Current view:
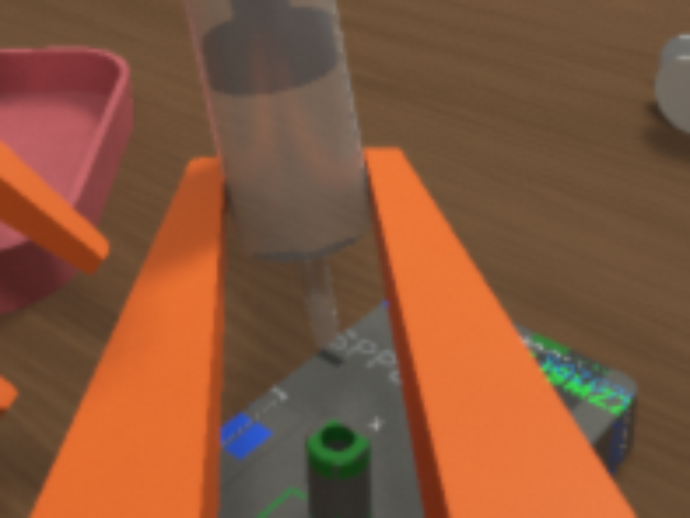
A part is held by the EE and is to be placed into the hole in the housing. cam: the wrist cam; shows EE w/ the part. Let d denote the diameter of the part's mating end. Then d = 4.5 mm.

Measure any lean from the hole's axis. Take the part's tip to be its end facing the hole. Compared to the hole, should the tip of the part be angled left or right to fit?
Left.
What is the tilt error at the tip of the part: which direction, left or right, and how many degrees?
Right, 8°
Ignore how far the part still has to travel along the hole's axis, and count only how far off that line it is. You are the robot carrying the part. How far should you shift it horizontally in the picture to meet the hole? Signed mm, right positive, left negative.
+1 mm
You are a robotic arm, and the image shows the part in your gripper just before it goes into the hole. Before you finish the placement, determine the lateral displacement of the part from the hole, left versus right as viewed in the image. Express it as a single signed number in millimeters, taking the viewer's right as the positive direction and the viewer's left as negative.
-1 mm
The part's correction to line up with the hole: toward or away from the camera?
Toward
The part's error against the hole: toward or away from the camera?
Away
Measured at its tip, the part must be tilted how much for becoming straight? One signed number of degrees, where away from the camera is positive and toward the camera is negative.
+5°
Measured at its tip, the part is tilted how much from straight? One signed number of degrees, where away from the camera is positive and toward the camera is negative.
-5°
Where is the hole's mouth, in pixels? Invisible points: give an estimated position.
(337, 437)
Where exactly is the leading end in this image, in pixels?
(327, 342)
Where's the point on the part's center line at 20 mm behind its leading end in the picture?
(302, 217)
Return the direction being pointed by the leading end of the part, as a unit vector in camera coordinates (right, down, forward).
[0.19, 0.95, 0.25]
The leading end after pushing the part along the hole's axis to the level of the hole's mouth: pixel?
(331, 422)
